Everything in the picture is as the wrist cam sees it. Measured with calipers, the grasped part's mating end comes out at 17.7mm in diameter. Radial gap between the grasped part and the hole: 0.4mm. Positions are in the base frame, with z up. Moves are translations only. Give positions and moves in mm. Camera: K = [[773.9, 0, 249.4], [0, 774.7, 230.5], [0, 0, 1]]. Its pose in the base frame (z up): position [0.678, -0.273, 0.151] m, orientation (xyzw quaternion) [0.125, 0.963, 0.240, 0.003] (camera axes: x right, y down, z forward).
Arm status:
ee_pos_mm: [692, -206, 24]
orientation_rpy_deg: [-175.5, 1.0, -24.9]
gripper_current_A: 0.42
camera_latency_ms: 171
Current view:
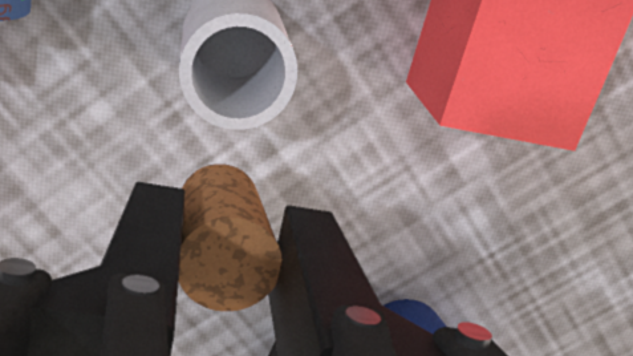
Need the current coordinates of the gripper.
[692, -206, 24]
